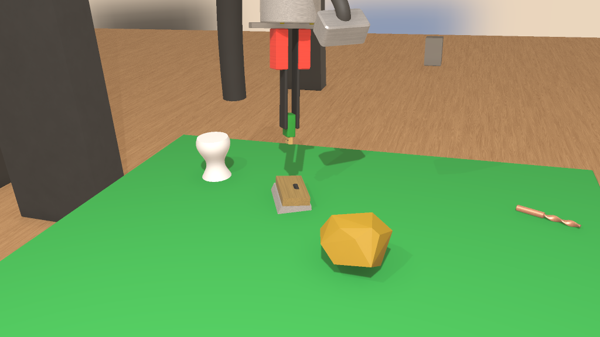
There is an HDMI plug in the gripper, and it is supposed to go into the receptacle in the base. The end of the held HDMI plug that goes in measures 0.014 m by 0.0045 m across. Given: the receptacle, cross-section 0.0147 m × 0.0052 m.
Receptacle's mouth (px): (295,186)
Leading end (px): (288,143)
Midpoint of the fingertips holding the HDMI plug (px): (289,127)
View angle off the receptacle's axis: 64°
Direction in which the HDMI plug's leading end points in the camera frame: [-0.03, 0.96, 0.29]
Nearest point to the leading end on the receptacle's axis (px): (298,146)
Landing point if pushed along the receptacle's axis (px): (286,182)
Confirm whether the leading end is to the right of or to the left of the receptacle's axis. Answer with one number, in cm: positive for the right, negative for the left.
-1.2
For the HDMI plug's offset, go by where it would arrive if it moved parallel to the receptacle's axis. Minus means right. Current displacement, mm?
12 mm
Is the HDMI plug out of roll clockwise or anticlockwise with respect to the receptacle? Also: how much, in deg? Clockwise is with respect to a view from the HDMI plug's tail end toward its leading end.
Can't tell exactly from this view: somewhere between 10° clockwise and 29° anticlockwise. I'd look again from closer, or from another side.
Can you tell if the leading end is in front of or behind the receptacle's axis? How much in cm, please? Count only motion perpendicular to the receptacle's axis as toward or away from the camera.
Can't tell exactly from this view: somewhere between 0.8 cm behind and 2.0 cm behind. A closer look or another angle would help.
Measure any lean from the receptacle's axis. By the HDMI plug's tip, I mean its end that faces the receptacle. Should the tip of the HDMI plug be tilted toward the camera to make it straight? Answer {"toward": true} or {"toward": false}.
{"toward": false}
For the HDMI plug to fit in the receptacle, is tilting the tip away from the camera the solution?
Yes
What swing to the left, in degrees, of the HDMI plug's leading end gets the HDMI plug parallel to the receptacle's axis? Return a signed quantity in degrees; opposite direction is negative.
2
